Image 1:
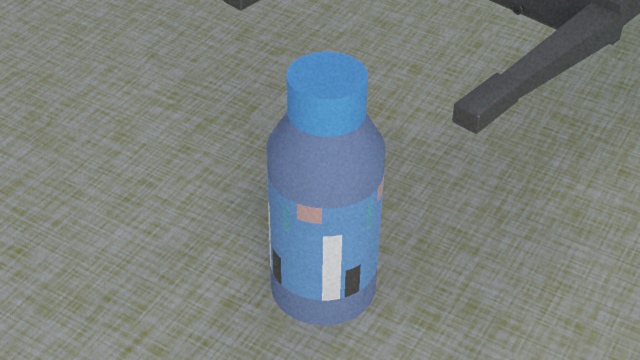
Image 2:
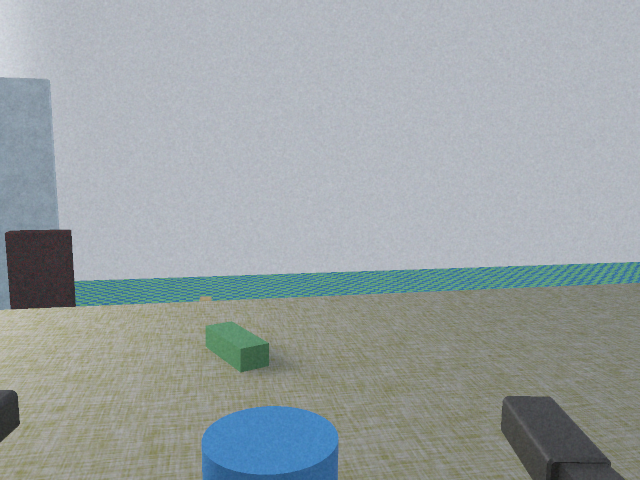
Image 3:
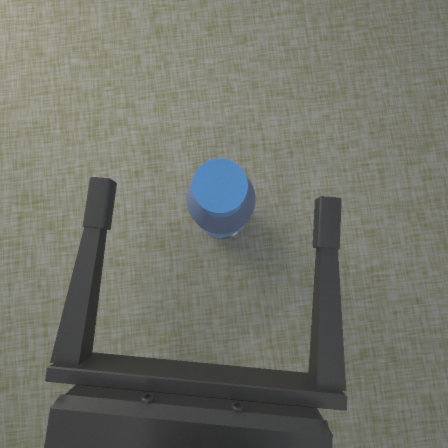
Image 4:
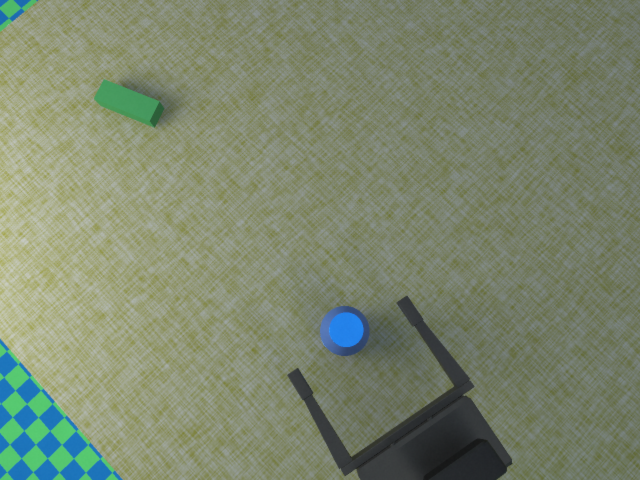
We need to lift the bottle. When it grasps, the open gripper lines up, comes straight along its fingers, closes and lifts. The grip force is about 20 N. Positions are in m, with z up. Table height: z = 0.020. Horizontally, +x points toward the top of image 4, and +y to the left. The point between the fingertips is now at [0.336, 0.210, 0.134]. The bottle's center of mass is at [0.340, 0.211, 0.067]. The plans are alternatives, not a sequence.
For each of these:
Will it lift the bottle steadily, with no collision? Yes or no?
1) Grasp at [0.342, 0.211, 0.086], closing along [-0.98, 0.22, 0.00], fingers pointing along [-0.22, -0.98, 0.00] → Yes
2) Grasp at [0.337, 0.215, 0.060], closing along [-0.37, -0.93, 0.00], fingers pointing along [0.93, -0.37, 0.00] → Yes
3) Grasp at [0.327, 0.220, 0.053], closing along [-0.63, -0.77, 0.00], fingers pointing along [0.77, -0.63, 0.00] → No
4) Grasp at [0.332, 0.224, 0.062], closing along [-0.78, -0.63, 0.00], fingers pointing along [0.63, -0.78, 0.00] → No
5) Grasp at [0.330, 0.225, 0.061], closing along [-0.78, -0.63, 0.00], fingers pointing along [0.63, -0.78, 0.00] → No
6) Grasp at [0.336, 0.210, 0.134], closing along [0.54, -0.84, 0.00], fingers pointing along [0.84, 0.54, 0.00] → No
